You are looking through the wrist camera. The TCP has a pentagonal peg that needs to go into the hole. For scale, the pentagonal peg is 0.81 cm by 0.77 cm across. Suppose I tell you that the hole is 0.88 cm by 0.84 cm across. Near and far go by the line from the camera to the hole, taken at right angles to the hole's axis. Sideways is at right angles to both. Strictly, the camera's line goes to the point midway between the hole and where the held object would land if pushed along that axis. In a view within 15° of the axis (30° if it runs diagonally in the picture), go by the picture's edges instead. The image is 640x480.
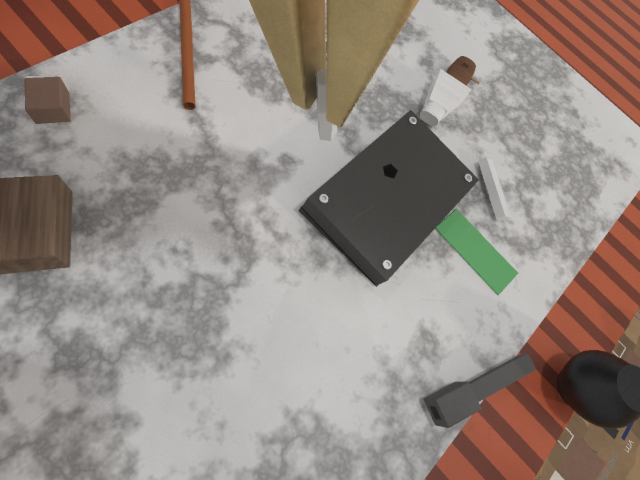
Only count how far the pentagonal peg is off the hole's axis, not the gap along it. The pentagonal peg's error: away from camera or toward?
Toward the camera.
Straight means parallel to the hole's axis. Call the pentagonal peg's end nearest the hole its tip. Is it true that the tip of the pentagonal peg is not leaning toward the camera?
Yes
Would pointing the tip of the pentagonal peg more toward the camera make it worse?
No
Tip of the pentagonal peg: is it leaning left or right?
Right.
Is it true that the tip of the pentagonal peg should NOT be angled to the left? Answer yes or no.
no
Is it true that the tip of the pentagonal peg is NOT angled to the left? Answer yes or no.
yes
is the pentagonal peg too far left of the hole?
yes
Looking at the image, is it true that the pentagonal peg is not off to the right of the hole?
Yes
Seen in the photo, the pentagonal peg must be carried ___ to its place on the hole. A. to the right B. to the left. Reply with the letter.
A
